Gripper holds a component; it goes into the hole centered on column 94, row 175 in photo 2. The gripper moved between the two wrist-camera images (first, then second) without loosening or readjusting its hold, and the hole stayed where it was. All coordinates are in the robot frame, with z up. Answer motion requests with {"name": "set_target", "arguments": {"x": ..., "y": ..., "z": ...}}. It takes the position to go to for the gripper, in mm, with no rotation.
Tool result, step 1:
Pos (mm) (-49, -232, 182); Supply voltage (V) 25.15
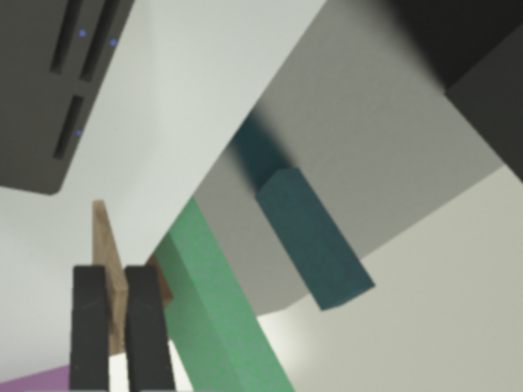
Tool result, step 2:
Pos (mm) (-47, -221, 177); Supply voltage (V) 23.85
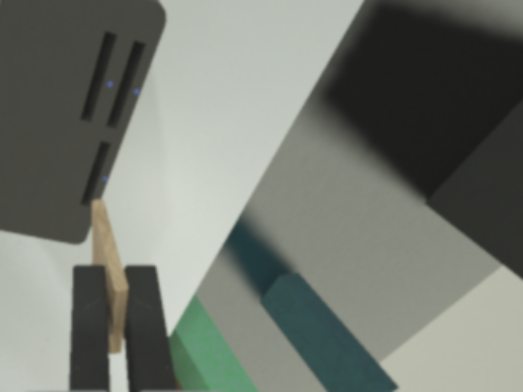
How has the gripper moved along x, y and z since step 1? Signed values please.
(2, 11, -5)

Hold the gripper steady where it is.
{"name": "set_target", "arguments": {"x": -47, "y": -221, "z": 177}}
